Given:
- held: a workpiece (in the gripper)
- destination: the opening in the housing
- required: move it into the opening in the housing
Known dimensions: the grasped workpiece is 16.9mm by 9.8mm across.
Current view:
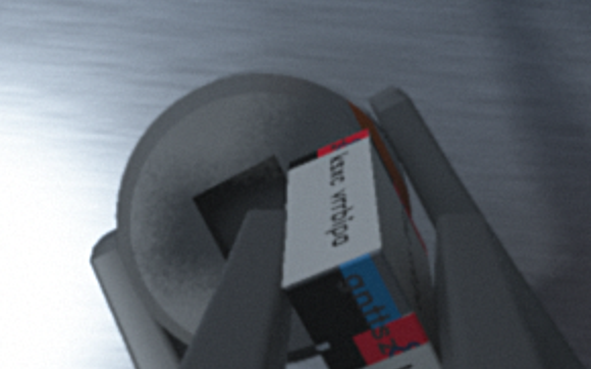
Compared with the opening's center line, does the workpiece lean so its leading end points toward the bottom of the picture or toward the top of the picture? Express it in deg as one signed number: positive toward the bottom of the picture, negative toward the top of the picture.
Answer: -18
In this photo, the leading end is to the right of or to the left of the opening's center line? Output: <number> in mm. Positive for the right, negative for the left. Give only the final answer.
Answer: 11
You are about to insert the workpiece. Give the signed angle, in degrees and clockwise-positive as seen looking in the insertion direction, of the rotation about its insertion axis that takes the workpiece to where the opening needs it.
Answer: -2°
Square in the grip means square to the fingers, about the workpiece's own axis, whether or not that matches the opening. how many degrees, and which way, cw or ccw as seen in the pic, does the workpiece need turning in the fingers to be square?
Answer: 25° cw
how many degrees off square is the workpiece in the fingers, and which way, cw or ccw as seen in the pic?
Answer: 25° ccw
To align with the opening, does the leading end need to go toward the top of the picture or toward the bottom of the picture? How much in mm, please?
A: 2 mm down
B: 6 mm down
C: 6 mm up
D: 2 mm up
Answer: B
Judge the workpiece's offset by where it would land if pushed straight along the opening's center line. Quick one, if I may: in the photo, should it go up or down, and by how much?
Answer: Down, 6 mm
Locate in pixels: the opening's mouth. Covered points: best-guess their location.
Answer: (268, 242)
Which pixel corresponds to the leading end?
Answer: (358, 204)
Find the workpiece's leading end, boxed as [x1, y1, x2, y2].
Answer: [289, 127, 425, 276]
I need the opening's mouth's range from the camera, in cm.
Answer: 13.1 cm
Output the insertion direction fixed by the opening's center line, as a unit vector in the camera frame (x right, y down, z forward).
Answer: [0.00, -0.08, 1.00]
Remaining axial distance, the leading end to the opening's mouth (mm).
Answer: Can't tell exactly when looking along the axis: roughly 3 to 17 mm. A look from the side would help.
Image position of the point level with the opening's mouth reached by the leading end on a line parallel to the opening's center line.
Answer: (357, 194)
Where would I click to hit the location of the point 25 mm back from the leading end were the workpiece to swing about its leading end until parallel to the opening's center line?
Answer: (365, 251)
